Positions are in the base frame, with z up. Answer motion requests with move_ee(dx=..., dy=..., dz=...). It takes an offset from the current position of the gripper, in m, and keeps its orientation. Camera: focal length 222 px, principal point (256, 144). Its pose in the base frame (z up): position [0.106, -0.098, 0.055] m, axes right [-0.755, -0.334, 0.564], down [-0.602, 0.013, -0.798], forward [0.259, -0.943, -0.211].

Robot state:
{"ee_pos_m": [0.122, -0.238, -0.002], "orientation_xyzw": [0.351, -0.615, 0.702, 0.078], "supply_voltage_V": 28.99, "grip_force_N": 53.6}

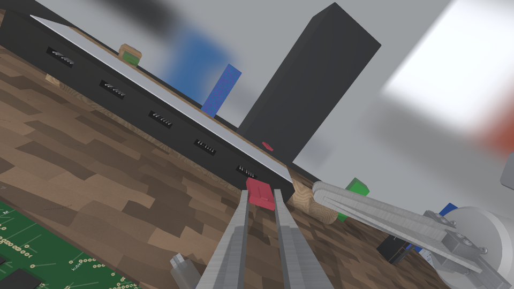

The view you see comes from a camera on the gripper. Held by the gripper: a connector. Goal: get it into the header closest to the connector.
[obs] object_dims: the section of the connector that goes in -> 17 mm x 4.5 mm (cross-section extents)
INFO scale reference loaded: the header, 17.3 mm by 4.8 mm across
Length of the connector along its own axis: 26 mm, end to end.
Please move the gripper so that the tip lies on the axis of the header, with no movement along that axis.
move_ee(dx=0.008, dy=0.004, dz=-0.001)
